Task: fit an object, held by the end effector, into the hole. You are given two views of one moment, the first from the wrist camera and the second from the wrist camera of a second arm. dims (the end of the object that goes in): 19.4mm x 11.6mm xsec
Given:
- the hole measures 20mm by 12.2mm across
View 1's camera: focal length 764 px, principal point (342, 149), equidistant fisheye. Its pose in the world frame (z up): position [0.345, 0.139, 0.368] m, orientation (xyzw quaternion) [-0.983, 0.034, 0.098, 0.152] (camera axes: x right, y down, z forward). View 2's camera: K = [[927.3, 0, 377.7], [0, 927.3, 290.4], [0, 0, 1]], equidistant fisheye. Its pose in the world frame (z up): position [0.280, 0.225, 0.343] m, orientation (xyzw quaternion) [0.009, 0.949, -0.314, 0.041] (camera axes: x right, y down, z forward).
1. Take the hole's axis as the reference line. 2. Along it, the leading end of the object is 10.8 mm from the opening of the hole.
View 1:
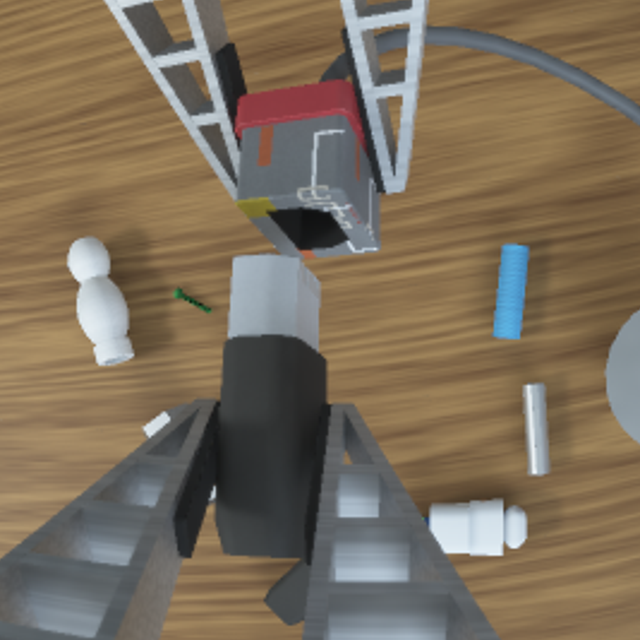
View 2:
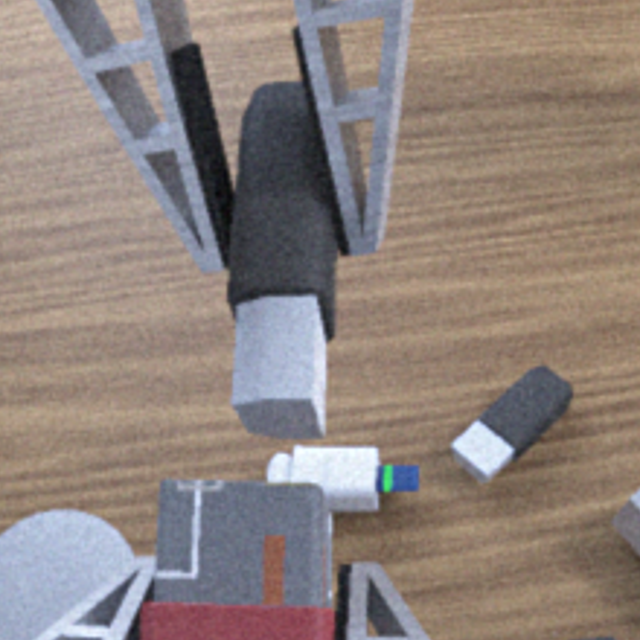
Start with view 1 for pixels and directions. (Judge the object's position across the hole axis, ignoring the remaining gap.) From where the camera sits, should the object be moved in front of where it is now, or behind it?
behind
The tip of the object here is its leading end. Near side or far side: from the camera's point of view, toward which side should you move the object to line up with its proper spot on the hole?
Far side
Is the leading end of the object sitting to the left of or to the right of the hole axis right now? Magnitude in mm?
left, 5.6 mm
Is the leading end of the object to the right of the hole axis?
no
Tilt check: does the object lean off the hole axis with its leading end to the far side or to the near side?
near side
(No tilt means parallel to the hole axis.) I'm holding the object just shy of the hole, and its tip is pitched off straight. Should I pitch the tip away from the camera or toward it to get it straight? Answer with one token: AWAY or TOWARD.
AWAY
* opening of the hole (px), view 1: (311, 229)
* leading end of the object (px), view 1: (280, 271)
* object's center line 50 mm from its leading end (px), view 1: (271, 536)
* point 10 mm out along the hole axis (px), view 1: (309, 275)
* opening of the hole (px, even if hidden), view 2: (253, 500)
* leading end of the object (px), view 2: (278, 420)
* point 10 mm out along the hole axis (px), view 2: (255, 435)
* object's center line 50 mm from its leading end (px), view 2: (292, 132)
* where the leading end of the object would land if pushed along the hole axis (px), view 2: (276, 494)
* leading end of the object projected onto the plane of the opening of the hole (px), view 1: (283, 220)
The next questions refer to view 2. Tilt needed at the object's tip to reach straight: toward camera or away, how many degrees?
Away, 2°
